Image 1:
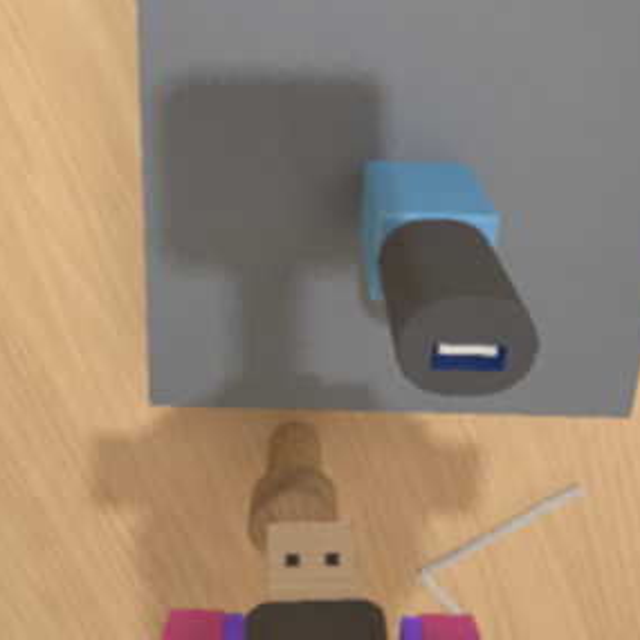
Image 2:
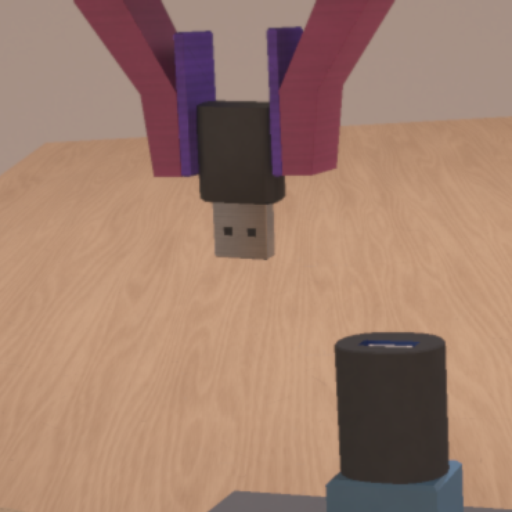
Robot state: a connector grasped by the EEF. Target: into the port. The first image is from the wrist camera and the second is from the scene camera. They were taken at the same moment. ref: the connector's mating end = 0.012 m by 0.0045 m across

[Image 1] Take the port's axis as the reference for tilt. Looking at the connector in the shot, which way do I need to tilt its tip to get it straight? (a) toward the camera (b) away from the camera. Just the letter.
b

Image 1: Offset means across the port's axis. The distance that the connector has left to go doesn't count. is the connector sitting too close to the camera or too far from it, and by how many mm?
too far from the camera, 8 mm

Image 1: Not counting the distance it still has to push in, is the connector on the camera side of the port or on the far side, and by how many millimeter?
On the far side, 8 mm.

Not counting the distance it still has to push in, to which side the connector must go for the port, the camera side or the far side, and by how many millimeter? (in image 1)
To the camera side, 8 mm.

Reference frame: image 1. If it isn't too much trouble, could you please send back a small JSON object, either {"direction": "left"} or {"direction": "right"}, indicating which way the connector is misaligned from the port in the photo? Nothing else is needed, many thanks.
{"direction": "left"}
